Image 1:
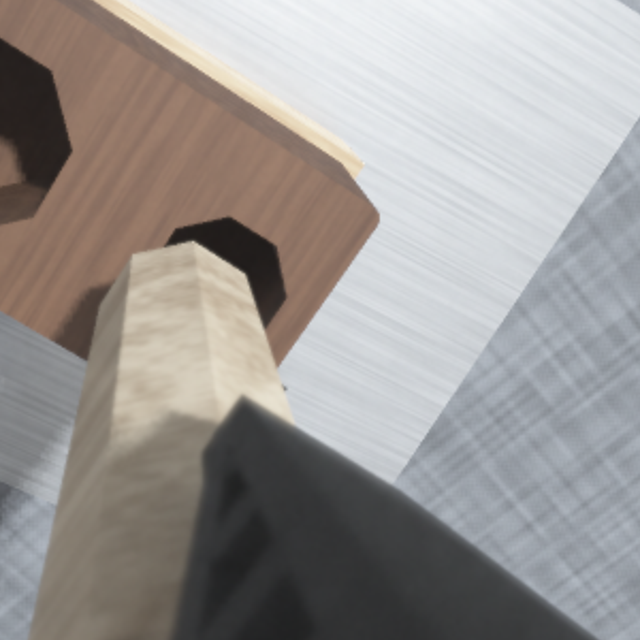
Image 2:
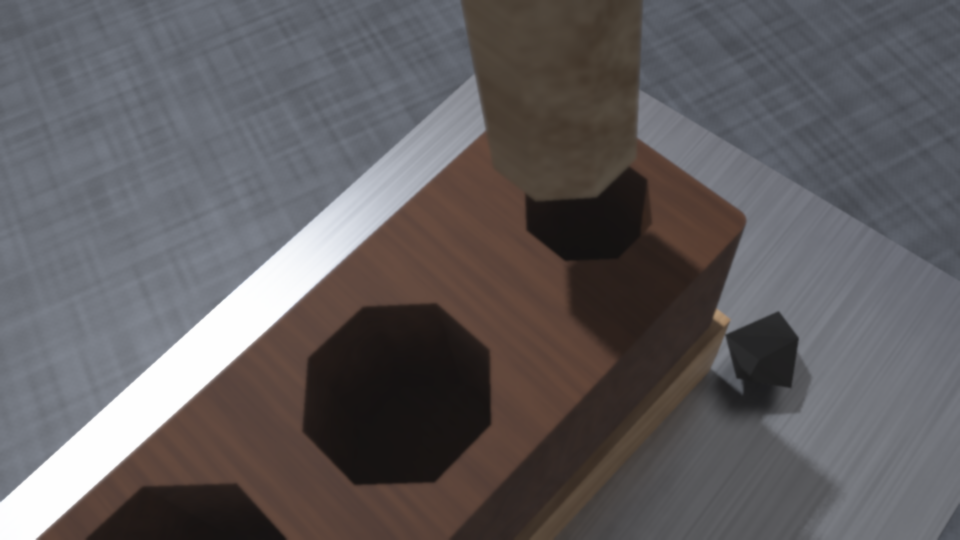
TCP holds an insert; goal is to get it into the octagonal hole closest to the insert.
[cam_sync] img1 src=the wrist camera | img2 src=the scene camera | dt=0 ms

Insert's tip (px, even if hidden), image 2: [563, 143]
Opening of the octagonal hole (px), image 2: [587, 204]
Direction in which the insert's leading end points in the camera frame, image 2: [0.12, 0.47, 0.87]

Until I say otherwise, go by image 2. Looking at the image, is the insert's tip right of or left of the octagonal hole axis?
Left
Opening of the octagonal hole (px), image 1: [216, 286]
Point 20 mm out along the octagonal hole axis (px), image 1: [218, 313]
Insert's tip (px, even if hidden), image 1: [178, 317]
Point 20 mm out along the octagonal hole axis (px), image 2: [588, 156]
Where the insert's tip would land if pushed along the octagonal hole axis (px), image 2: [564, 231]

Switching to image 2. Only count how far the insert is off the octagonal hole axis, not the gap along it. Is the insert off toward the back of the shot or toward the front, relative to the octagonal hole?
Toward the front
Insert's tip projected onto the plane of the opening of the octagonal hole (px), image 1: [181, 267]

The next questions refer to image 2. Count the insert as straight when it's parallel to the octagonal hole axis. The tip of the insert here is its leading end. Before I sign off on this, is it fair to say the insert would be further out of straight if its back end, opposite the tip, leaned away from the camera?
Yes
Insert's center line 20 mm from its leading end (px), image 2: [558, 74]

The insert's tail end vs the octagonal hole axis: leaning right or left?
Left

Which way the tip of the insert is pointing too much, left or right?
It points too much to the right.
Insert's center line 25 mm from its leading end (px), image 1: [181, 357]
